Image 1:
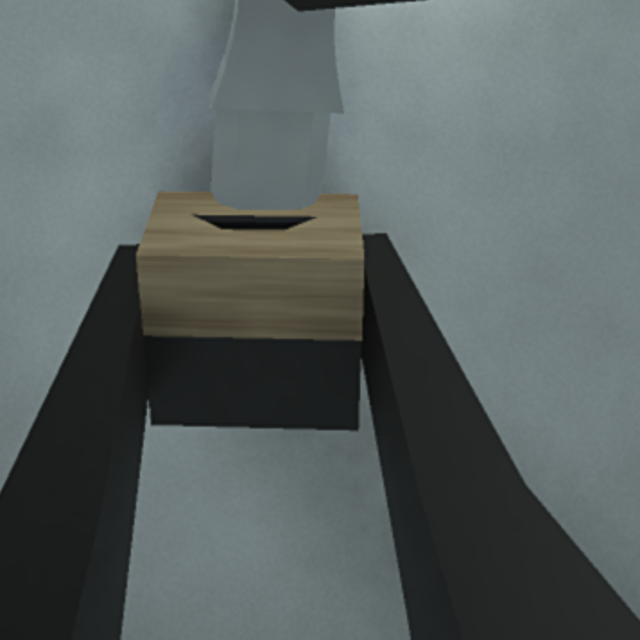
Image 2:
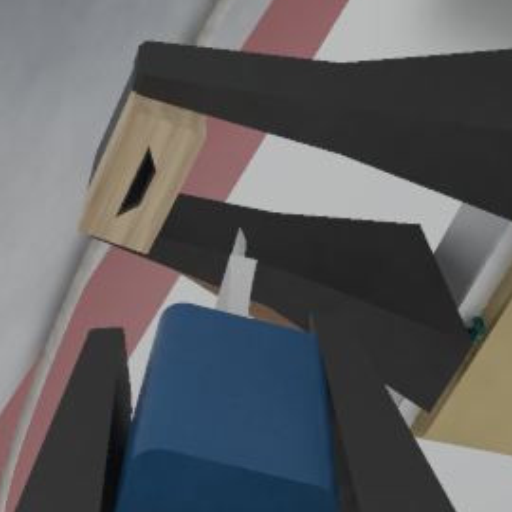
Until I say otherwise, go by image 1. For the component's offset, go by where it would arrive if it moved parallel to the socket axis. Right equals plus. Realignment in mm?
-1.4 mm
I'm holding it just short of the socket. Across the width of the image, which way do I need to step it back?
To the left.
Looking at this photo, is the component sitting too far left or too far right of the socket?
It's sitting too far right.
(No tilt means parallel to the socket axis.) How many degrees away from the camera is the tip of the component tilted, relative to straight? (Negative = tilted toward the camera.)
-6.1°
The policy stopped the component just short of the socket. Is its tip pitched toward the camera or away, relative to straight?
Its tip is pitched toward the camera.
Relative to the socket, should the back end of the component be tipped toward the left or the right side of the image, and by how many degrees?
Toward the left side, 5.7 degrees
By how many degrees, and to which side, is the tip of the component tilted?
5.7° to the left
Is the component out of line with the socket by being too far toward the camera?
Yes
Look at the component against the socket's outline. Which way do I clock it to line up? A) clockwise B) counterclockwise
A
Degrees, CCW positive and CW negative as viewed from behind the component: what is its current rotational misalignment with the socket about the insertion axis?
9.9°
